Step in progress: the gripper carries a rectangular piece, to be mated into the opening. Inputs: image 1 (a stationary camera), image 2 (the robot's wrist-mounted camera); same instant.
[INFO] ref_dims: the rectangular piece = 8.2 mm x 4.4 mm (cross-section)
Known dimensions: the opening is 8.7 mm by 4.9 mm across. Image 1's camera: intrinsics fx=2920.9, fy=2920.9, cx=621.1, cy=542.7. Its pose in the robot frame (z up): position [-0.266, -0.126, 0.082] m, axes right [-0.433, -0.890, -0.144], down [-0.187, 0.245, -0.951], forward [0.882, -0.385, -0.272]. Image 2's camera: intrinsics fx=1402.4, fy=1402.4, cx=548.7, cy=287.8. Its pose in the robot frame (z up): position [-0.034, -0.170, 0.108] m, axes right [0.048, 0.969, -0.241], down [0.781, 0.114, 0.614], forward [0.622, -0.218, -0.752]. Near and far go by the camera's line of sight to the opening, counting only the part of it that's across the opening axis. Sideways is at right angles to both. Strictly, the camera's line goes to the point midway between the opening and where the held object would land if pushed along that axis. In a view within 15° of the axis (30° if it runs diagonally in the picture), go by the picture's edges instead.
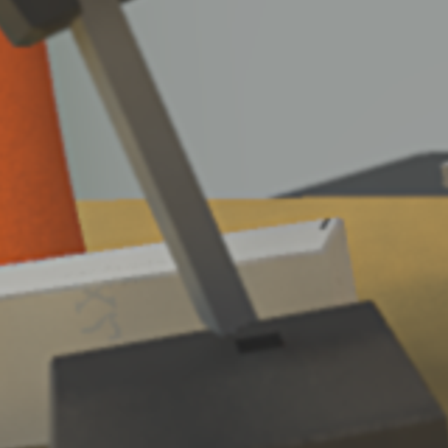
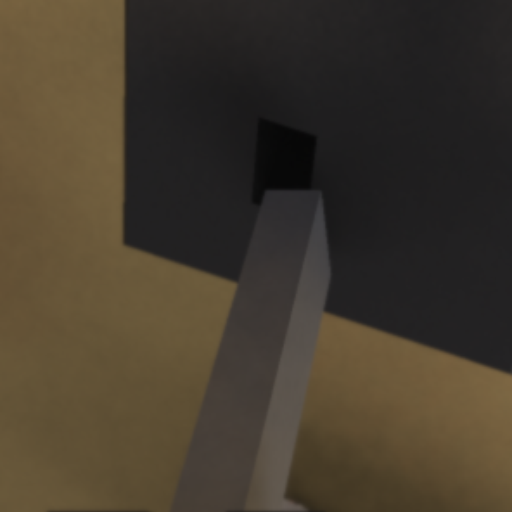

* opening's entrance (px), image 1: [259, 342]
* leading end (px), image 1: [230, 322]
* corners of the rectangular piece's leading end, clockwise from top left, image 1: [201, 324], [237, 307], [259, 320], [223, 338]
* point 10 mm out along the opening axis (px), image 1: [242, 250]
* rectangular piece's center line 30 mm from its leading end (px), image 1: [116, 64]
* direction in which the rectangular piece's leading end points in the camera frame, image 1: [0.34, 0.86, 0.39]
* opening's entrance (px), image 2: [283, 170]
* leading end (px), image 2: [299, 232]
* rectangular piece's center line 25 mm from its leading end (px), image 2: [245, 445]
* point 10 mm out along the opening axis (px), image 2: [231, 244]
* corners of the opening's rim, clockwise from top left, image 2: [258, 116], [317, 136], [306, 221], [251, 202]
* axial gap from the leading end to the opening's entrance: 2.0 mm
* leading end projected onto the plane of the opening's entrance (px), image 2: [308, 218]
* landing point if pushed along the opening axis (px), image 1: [233, 340]
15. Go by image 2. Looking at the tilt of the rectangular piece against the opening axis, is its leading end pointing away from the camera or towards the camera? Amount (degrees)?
away, 10°
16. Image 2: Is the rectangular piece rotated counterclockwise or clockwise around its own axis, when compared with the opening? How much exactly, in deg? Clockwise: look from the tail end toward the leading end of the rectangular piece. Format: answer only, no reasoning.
counterclockwise, 13°
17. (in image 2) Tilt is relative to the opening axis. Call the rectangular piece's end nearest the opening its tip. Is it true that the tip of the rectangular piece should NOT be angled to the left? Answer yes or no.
yes
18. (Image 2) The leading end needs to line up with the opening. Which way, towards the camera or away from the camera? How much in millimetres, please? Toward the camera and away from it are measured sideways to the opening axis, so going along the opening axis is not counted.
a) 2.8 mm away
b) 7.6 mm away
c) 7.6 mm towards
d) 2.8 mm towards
d
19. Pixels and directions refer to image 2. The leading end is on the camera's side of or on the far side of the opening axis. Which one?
far side
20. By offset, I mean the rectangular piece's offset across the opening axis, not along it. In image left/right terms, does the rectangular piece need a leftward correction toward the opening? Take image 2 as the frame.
Yes
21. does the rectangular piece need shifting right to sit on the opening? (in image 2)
no
